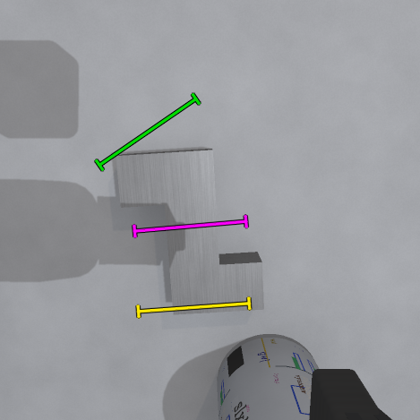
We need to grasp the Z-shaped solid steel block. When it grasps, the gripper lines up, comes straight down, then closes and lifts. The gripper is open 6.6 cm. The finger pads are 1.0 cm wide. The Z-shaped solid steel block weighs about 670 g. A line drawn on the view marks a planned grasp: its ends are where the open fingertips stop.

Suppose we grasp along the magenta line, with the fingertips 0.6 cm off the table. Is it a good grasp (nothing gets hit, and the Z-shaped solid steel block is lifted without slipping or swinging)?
Yes
